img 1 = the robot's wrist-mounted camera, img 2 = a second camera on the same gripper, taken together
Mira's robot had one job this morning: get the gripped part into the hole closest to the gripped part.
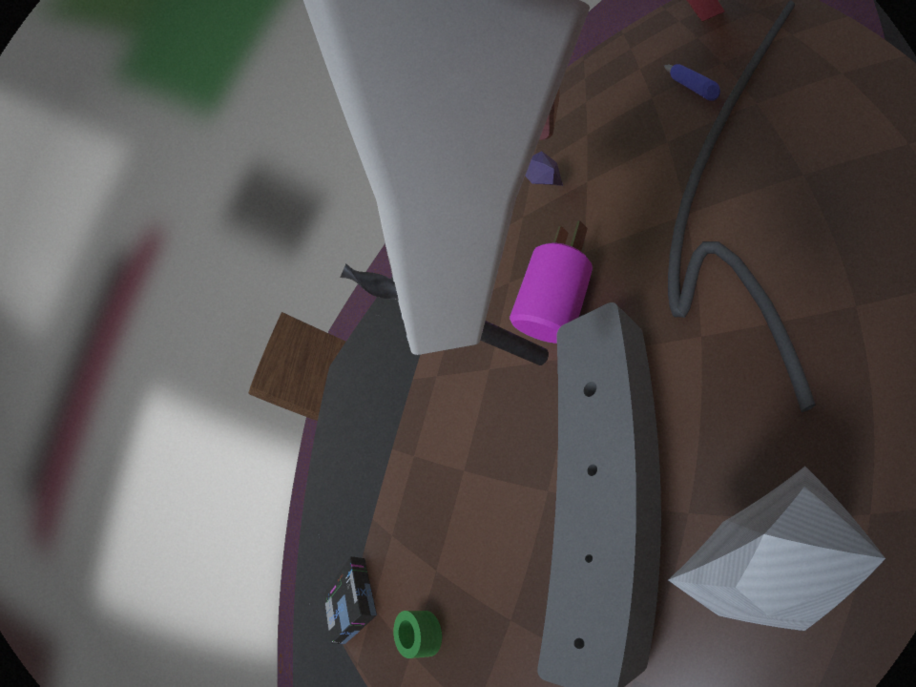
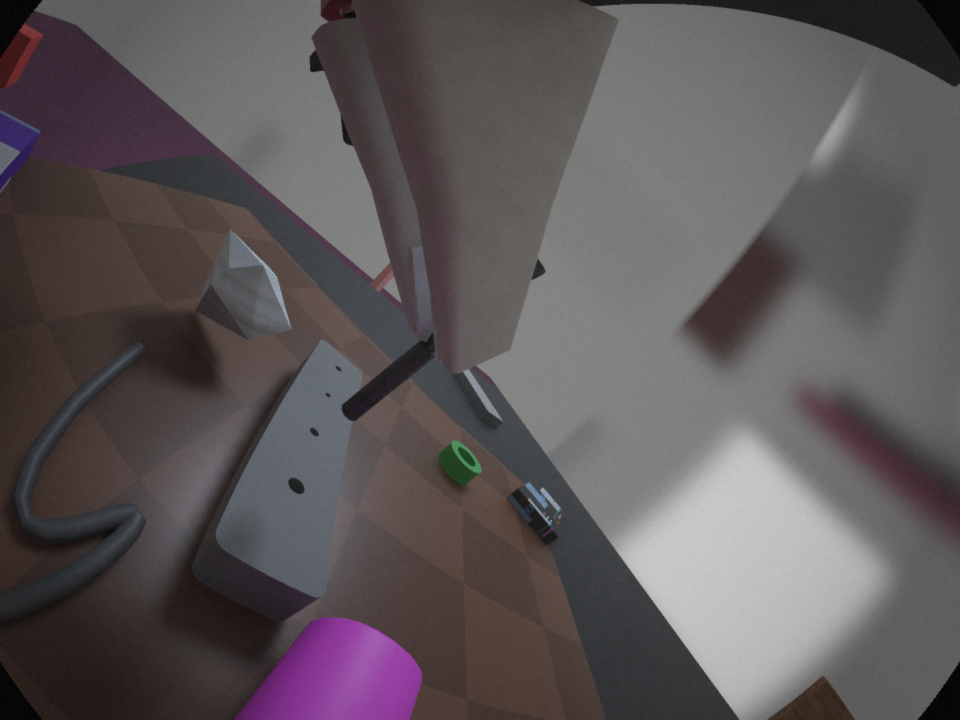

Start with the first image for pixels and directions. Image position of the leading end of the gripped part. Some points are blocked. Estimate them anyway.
(543, 357)
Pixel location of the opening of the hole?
(590, 389)
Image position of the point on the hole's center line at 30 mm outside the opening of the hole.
(529, 354)
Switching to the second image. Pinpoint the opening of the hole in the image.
(296, 485)
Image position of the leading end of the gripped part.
(347, 413)
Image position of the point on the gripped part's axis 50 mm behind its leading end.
(523, 275)
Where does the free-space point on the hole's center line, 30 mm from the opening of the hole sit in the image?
(363, 414)
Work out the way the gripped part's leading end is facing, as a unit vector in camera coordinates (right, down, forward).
[-0.79, 0.61, 0.06]
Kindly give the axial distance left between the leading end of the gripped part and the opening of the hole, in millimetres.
27 mm
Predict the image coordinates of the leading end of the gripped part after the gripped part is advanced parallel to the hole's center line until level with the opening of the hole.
(288, 478)
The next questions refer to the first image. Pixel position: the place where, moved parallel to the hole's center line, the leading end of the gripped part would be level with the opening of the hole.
(597, 388)
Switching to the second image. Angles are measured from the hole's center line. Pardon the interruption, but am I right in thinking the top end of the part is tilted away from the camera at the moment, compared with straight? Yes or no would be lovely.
Yes
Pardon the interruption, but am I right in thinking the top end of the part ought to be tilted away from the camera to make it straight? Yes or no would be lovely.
No
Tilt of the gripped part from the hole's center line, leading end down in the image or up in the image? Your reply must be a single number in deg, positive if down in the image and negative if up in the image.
-6
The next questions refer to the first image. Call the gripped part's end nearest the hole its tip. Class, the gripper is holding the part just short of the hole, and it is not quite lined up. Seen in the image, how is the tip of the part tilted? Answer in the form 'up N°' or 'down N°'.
up 5°
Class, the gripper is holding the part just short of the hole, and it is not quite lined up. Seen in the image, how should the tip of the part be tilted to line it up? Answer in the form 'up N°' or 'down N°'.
down 5°
